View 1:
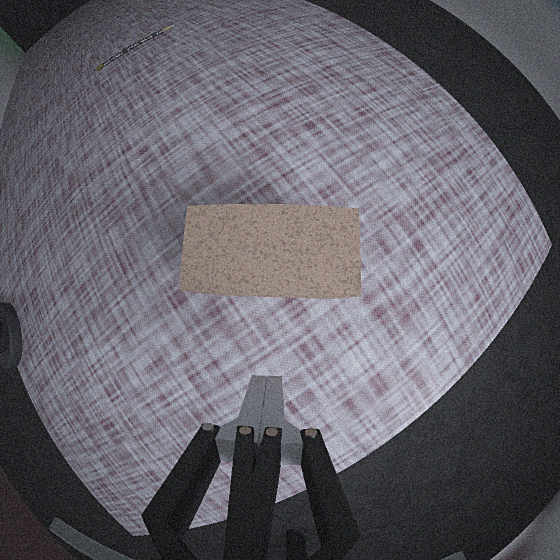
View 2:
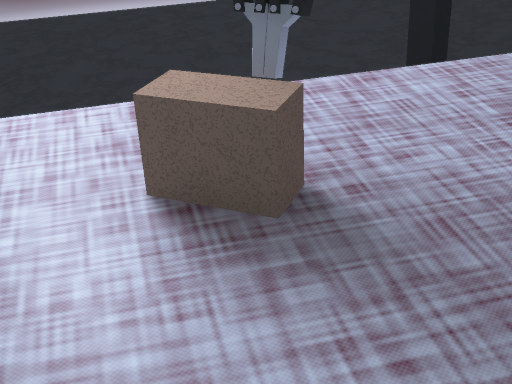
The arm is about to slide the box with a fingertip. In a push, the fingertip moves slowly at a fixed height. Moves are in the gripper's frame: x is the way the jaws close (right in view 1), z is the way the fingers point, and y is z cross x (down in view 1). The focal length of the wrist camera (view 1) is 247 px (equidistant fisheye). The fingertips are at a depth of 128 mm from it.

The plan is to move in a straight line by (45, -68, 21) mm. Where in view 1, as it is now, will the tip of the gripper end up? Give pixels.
(348, 260)

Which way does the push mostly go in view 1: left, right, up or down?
up

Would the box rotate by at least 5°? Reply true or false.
true

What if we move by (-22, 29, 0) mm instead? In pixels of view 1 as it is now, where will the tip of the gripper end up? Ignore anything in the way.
(233, 421)

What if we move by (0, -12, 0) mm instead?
(266, 368)

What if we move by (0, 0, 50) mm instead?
(272, 346)

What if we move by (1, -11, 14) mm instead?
(270, 358)

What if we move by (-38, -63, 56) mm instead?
(218, 259)

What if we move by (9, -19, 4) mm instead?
(283, 354)

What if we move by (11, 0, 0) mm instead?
(286, 386)

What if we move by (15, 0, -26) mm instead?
(294, 419)
